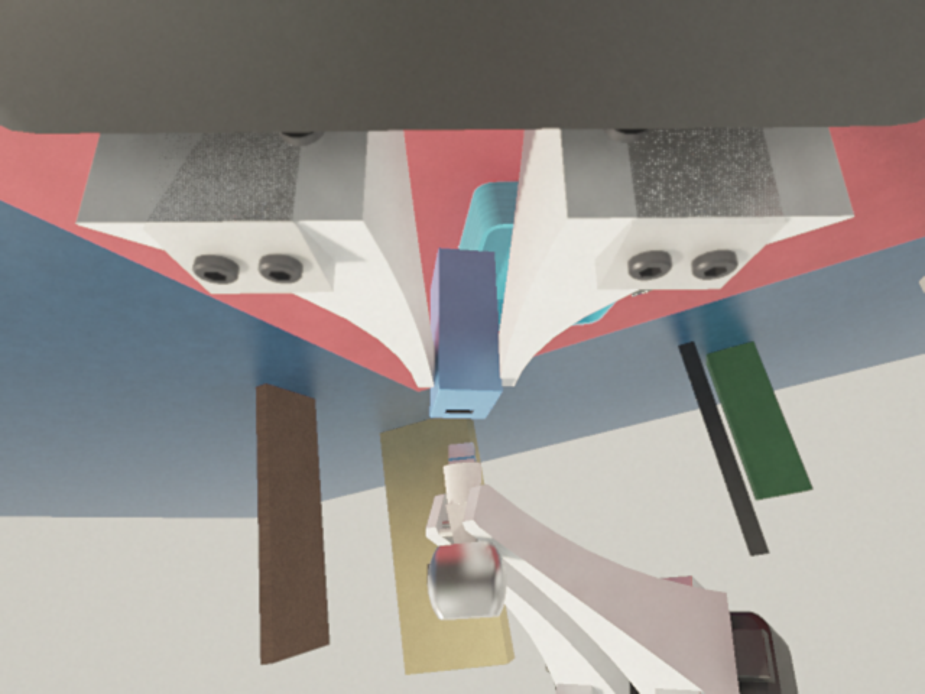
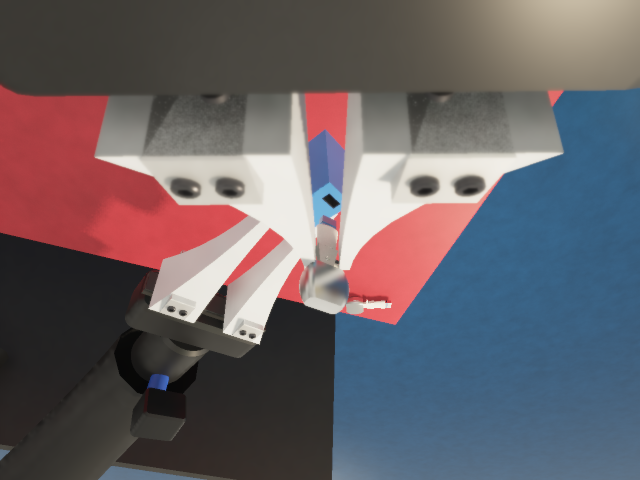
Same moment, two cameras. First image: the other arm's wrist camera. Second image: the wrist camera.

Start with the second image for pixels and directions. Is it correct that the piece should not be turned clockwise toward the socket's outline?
No

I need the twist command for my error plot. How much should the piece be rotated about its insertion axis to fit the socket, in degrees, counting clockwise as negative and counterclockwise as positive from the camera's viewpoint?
-19°

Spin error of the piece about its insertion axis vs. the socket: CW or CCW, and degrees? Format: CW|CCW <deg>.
CCW 19

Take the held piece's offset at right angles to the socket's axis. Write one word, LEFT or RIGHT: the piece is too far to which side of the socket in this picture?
LEFT

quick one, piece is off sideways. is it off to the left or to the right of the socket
to the left

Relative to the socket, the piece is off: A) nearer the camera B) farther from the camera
B

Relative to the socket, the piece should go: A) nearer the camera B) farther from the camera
A

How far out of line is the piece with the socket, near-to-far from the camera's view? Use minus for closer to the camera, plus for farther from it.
+1.6 mm

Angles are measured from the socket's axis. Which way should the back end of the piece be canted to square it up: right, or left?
It should be canted right.

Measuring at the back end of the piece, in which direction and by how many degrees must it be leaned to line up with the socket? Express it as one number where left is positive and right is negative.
-5°

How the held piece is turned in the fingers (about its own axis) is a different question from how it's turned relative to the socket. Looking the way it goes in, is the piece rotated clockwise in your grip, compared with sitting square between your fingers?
Yes

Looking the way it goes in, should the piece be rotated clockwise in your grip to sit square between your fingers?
No

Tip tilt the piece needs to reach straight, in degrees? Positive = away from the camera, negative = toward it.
+3°

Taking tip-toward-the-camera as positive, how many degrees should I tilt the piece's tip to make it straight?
-3 degrees
